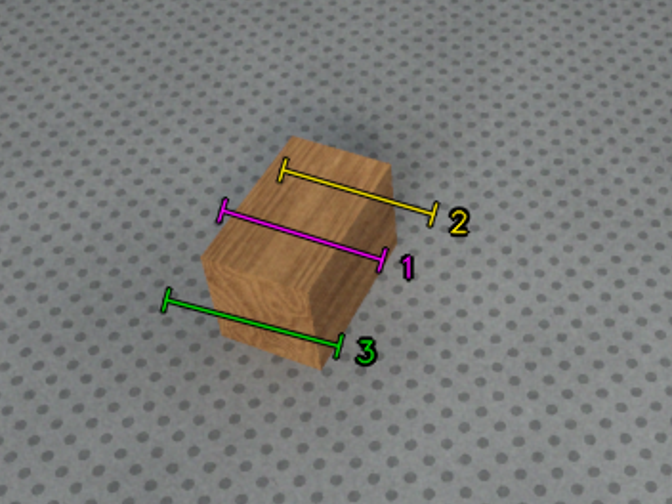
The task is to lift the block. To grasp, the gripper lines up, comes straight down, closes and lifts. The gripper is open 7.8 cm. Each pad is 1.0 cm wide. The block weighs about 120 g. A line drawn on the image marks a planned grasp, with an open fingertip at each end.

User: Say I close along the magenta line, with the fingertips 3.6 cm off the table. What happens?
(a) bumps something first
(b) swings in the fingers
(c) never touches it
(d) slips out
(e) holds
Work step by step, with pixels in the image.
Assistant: Open fingertips: (222, 210) and (382, 260)
Way in: clear.
The fingers overlap it by 1.8 cm from their tips.
Width at the pads: 4.8 cm
Once gripped, the pads press on it head-on.
Weight: about 120 g
Center of mass: (306, 249), 0.2 cm horizontally from the middle of where it's gripped
The pads can hold that.
Answer: e
